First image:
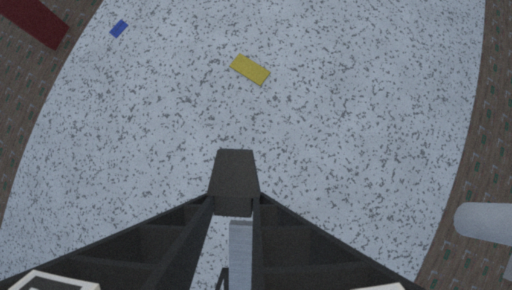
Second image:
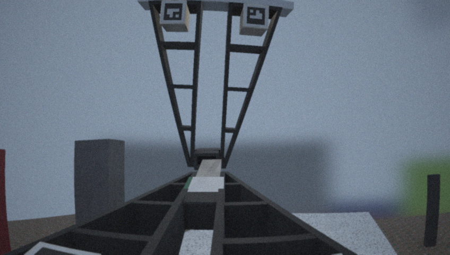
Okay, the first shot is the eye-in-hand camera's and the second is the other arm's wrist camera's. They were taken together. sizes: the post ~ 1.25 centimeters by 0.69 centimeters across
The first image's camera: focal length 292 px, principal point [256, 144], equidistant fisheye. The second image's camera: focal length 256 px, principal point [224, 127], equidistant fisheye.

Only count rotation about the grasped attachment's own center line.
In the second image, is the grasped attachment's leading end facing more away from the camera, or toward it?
Toward

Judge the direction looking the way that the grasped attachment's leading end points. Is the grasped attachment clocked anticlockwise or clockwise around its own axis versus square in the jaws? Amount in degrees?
Clockwise, 4°
